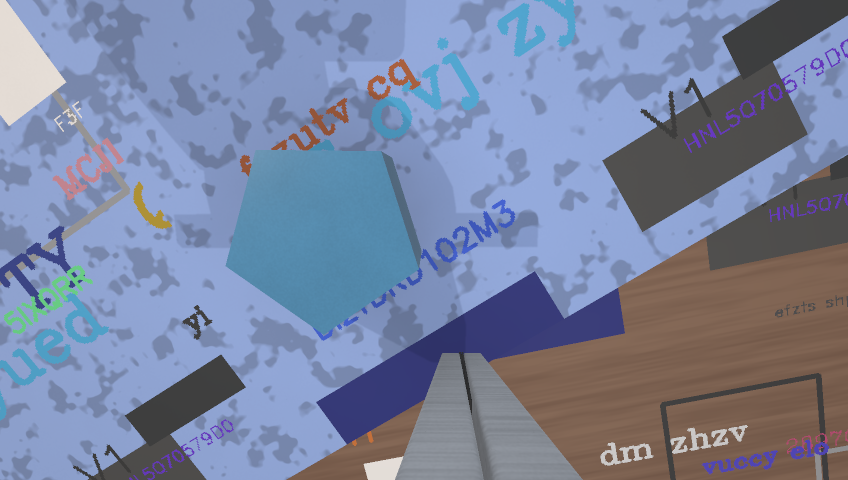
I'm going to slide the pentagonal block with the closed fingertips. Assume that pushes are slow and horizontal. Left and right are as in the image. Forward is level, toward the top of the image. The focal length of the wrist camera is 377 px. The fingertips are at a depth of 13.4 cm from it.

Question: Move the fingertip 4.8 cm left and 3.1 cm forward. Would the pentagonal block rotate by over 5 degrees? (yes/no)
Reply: yes

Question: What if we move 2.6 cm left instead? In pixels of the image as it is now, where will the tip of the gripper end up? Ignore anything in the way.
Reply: (388, 371)

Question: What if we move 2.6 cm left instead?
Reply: (388, 371)
